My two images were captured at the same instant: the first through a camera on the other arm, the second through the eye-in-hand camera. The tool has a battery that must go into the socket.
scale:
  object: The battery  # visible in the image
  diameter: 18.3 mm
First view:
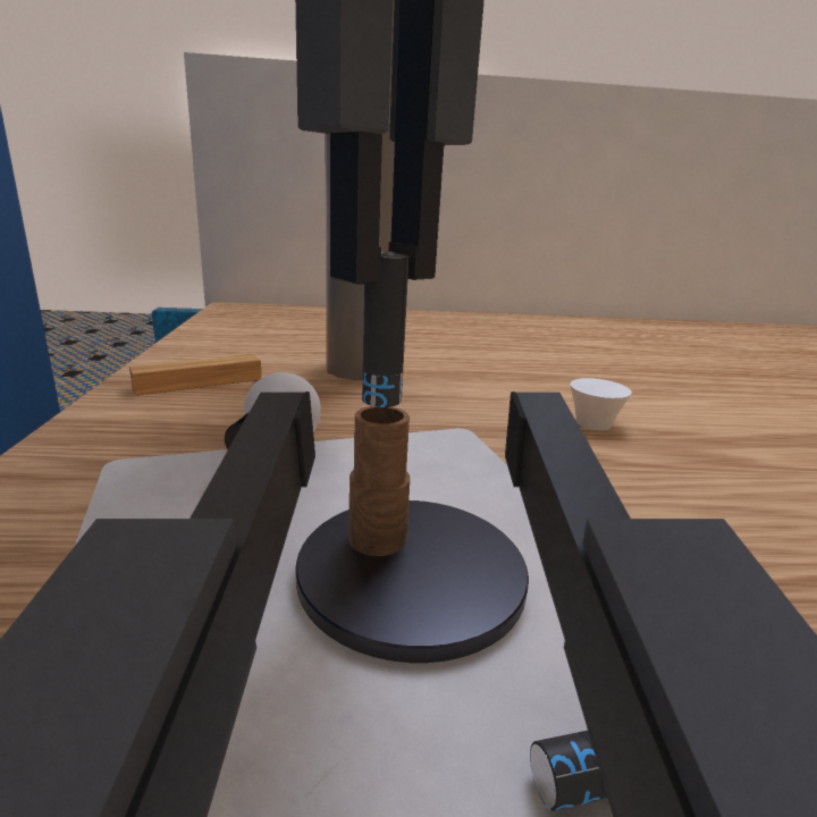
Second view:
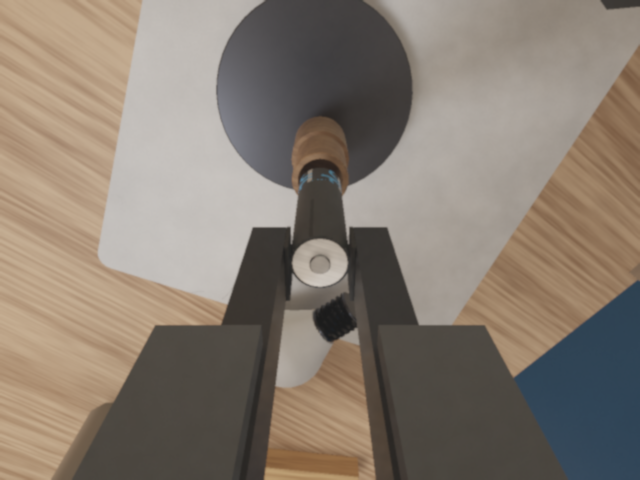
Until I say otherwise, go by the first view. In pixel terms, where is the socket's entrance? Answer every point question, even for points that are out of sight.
[382, 415]
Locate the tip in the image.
[381, 400]
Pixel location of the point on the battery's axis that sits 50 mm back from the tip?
[385, 291]
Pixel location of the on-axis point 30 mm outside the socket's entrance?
[384, 352]
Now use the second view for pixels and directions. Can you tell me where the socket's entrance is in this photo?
[320, 180]
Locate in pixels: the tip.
[320, 187]
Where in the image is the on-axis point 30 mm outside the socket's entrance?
[320, 206]
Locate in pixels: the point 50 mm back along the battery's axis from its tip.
[320, 240]
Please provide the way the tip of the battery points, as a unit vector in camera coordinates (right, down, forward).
[0.00, -0.46, 0.89]
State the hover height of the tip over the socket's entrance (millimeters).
7 mm
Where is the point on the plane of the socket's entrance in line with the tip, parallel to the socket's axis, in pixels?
[320, 182]
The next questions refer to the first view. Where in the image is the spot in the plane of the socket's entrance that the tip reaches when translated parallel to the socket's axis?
[381, 414]
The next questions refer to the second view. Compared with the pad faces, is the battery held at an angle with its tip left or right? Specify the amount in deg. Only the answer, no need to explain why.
0.0°
